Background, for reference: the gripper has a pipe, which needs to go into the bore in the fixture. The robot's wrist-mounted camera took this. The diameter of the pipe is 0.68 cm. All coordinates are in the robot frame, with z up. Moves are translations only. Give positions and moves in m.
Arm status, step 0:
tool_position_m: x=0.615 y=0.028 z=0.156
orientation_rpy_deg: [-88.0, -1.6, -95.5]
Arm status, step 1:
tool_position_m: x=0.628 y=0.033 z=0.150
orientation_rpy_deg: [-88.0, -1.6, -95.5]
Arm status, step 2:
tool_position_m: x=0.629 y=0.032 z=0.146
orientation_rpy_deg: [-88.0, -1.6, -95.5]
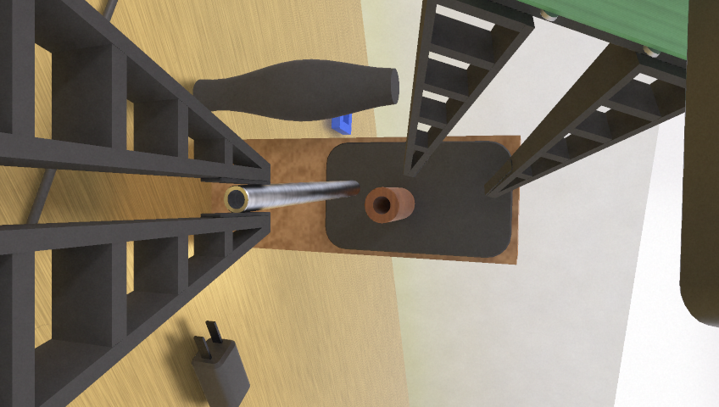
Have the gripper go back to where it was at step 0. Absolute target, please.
x=0.615 y=0.028 z=0.156
